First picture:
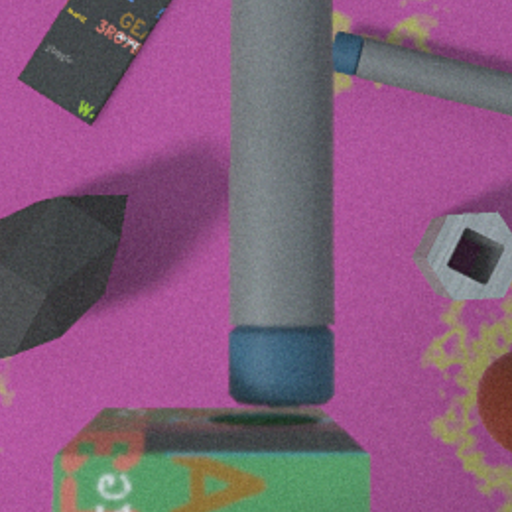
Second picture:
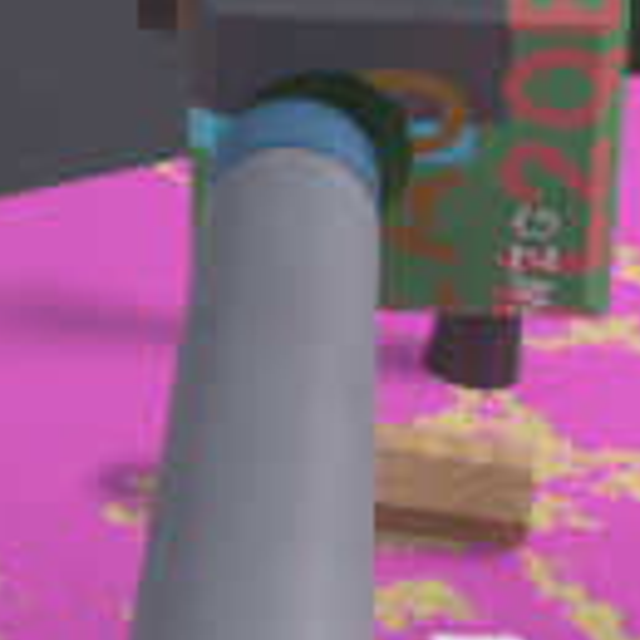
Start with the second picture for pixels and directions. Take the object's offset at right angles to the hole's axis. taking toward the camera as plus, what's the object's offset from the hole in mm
-0.8 mm
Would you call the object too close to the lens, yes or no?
No
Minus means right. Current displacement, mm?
2.1 mm
